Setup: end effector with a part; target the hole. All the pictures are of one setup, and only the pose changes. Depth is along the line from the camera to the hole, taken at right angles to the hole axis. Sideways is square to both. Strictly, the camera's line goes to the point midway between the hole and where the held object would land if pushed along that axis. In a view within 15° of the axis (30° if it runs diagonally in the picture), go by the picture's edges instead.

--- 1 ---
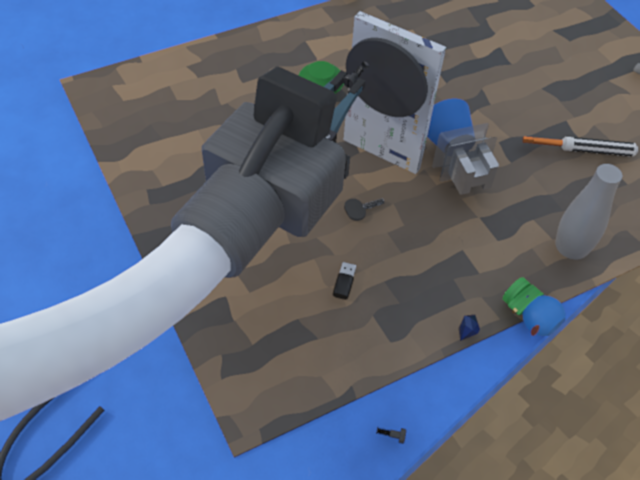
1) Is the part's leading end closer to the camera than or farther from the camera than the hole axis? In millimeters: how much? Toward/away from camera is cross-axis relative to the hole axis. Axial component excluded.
Closer, 3 mm

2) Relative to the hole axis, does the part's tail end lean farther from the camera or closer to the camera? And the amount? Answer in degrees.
Closer, 1 degree

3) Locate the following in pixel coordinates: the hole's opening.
(365, 65)

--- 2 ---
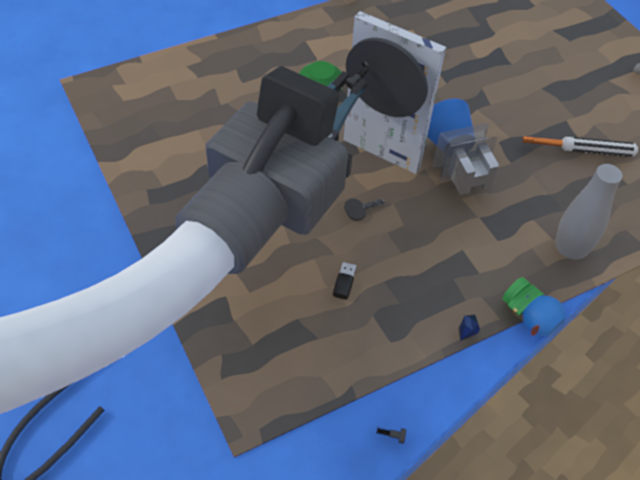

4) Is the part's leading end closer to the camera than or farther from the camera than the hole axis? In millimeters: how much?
Closer, 2 mm

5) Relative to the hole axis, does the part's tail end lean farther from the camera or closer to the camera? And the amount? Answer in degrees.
Farther, 19 degrees

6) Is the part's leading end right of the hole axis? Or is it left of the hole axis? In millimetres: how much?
Right, 3 mm

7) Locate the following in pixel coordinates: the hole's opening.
(365, 65)

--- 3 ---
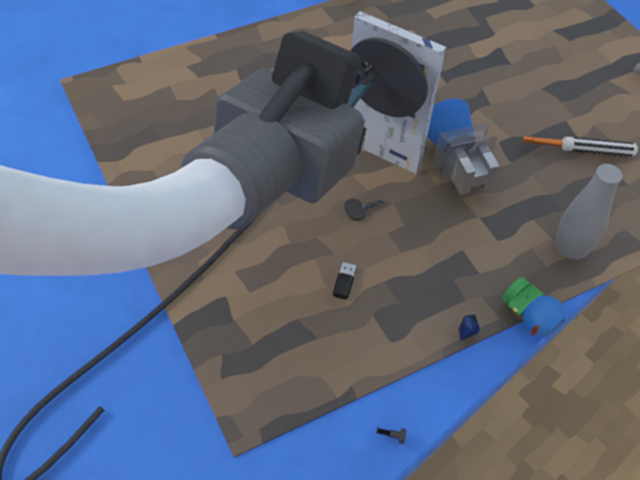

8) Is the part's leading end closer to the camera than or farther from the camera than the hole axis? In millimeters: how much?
Closer, 3 mm

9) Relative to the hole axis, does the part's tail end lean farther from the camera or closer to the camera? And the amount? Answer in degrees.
Closer, 9 degrees

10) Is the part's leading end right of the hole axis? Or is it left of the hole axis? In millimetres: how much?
Right, 4 mm

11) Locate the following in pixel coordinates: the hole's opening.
(365, 65)
